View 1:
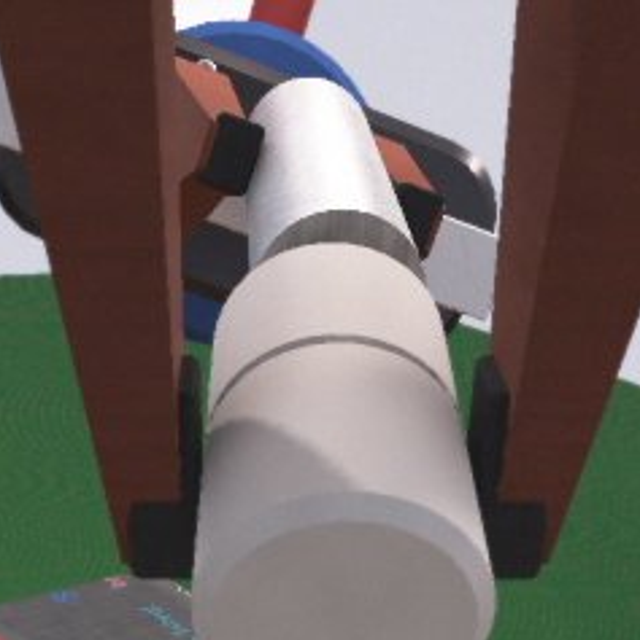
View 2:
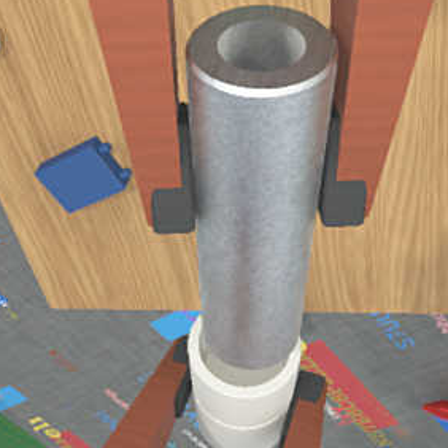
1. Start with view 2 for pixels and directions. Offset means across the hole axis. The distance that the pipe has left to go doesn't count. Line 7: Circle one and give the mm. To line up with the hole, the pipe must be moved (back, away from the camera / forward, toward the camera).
Back, away from the camera, 1.3 mm

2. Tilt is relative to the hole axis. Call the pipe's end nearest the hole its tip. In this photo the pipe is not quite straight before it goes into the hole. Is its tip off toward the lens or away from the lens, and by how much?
Toward the lens, 7°

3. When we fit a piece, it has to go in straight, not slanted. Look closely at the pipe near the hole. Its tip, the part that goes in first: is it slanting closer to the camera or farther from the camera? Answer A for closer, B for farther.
A

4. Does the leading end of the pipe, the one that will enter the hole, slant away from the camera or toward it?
toward

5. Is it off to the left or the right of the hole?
right
